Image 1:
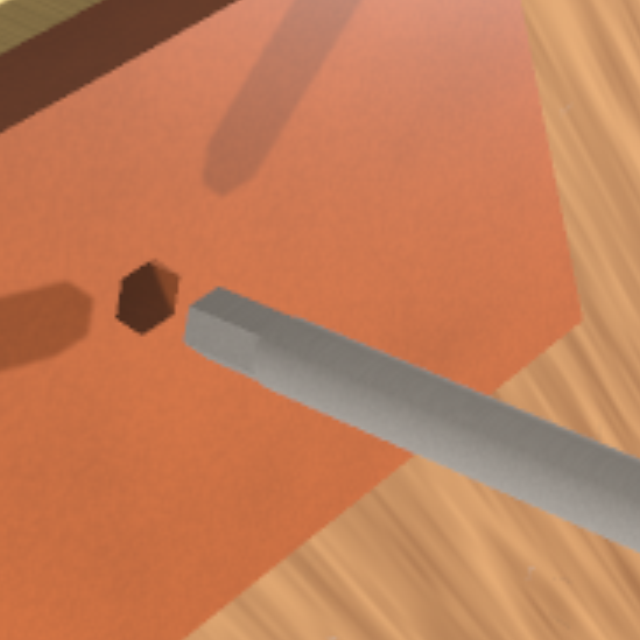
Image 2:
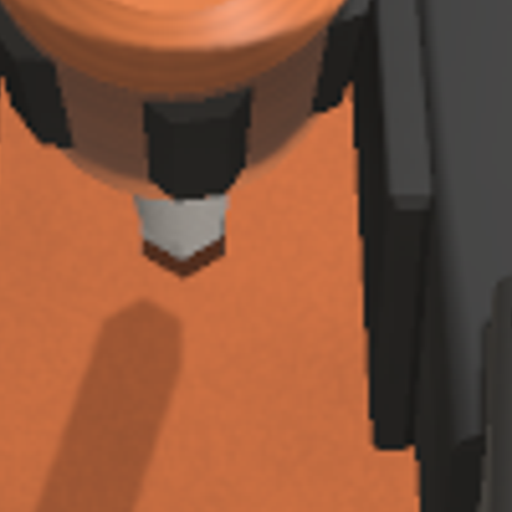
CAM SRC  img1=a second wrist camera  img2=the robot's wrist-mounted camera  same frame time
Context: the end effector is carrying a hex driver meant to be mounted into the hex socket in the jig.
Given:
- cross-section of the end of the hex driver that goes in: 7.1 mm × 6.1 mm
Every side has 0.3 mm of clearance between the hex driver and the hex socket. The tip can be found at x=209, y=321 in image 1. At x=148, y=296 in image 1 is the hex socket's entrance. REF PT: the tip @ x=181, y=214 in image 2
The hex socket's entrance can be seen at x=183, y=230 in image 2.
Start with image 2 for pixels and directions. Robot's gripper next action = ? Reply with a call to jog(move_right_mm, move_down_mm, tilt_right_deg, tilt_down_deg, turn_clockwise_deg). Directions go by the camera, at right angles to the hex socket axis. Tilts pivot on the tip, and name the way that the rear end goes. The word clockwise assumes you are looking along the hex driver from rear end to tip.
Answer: jog(0.2, 0.1, 0, 0, 0)
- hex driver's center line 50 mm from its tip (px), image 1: x=620, y=497
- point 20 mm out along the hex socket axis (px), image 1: x=296, y=361
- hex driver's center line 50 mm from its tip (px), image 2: x=178, y=106
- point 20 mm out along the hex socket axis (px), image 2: x=184, y=194
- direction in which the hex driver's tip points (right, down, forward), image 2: [0.00, 0.33, 0.94]
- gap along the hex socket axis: 8.4 mm
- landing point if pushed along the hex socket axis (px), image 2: x=181, y=229
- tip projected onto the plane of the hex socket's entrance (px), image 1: x=148, y=294
